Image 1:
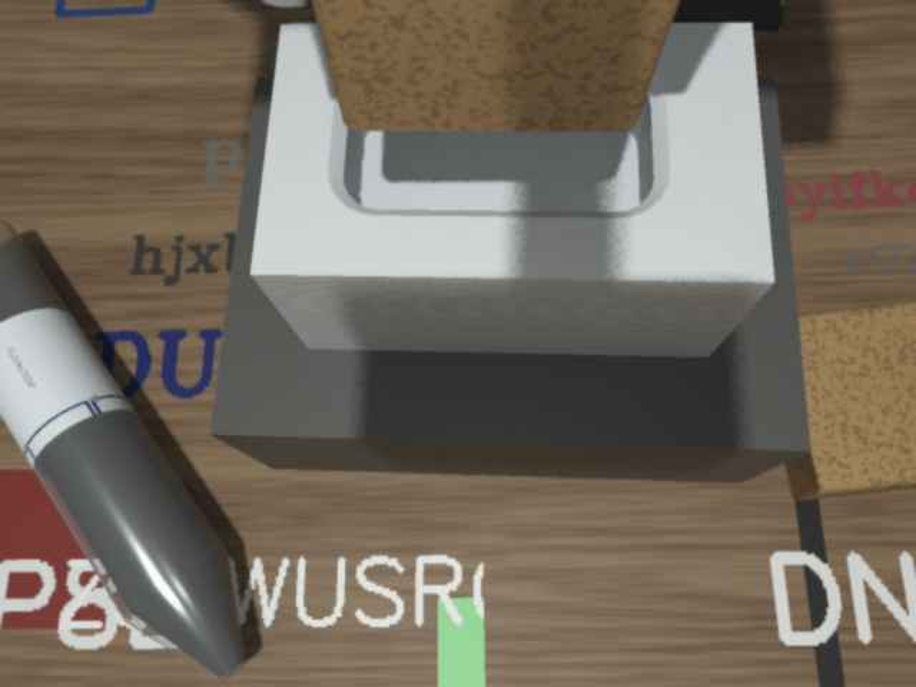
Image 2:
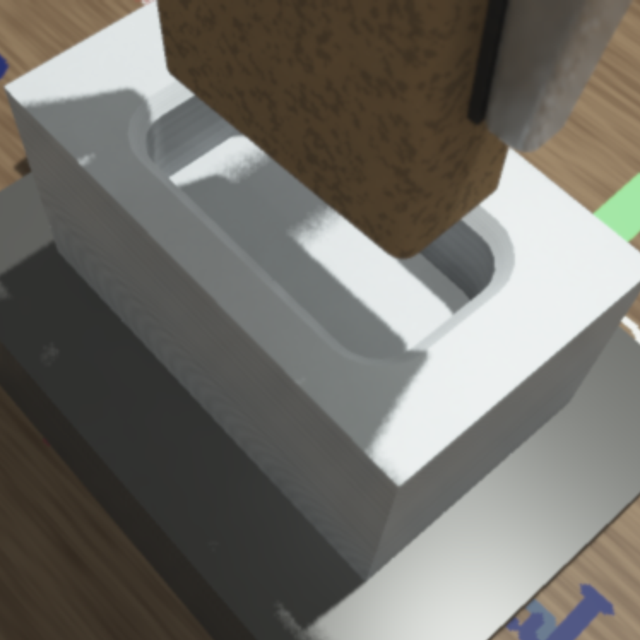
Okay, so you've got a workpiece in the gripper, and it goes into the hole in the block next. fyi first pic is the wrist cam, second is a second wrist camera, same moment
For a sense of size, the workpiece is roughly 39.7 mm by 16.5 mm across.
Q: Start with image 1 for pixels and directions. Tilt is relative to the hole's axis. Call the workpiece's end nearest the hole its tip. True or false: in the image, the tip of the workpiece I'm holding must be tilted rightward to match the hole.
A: True
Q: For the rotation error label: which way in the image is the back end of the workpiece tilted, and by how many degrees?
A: Right, 2°
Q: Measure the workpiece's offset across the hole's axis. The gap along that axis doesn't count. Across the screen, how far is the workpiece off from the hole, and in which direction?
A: 1.1 mm to the left
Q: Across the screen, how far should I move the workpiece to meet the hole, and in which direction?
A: 1.1 mm to the right
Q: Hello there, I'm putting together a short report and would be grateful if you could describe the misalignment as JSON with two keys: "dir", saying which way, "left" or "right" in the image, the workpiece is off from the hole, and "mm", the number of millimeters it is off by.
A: {"dir": "left", "mm": 1.1}
